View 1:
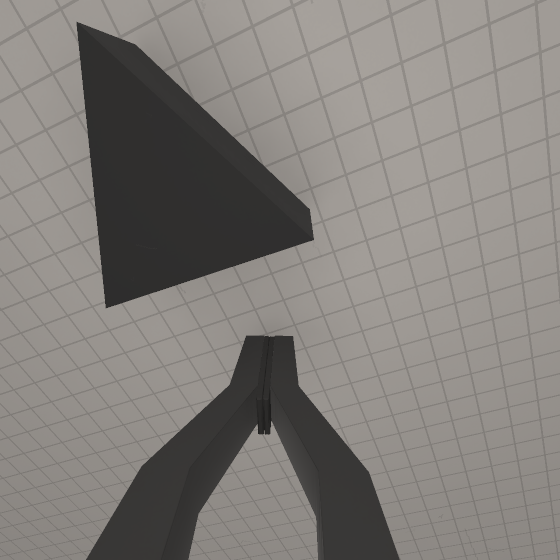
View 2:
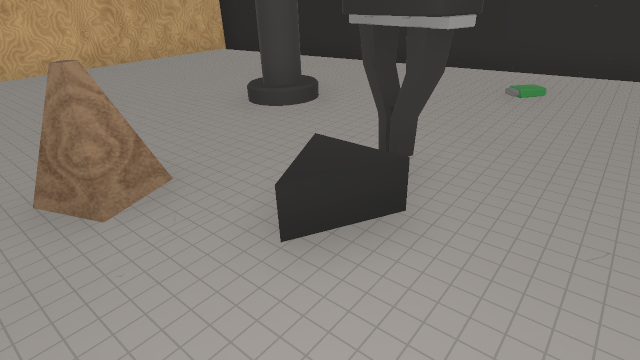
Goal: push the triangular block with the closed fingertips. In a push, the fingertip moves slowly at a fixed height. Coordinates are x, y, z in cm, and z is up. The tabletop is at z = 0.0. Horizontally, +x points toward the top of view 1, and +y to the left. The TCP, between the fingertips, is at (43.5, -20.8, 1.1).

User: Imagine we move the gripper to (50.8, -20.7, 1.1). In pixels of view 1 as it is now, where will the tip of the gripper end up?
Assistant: (264, 164)

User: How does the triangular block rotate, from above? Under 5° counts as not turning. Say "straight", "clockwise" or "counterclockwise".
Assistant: counterclockwise
